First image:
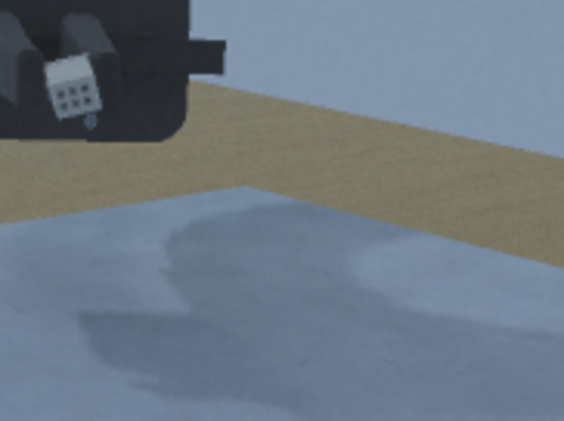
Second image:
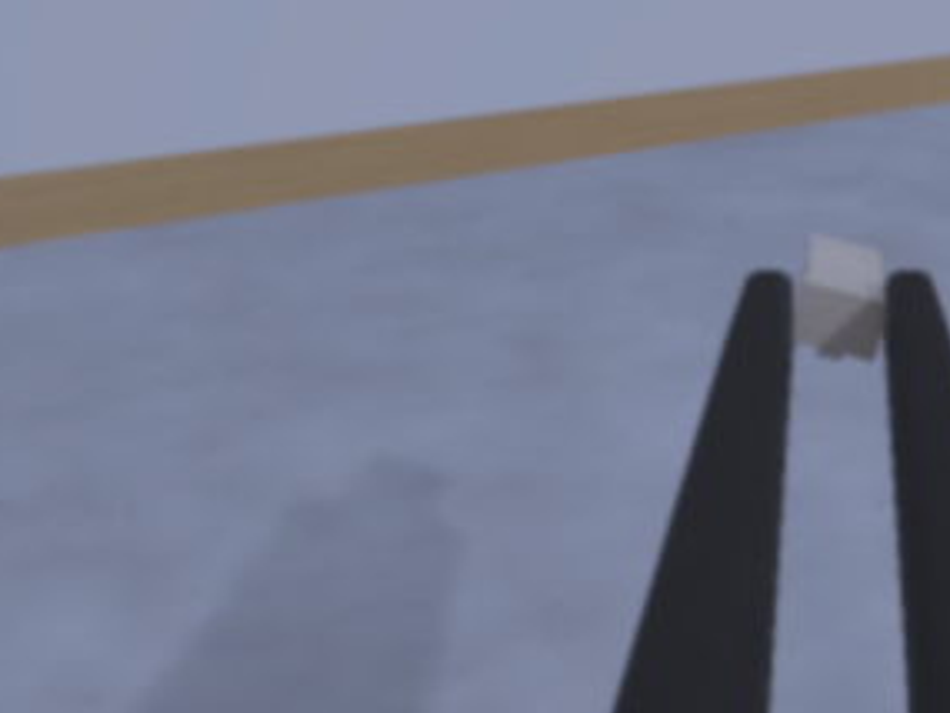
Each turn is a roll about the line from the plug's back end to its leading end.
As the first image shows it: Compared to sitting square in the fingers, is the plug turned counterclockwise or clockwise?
Counterclockwise
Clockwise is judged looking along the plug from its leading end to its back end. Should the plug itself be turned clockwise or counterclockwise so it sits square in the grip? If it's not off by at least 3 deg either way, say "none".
Clockwise
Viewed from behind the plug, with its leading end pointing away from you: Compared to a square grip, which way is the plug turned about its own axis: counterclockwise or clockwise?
Clockwise
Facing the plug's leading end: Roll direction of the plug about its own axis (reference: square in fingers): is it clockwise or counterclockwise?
Counterclockwise
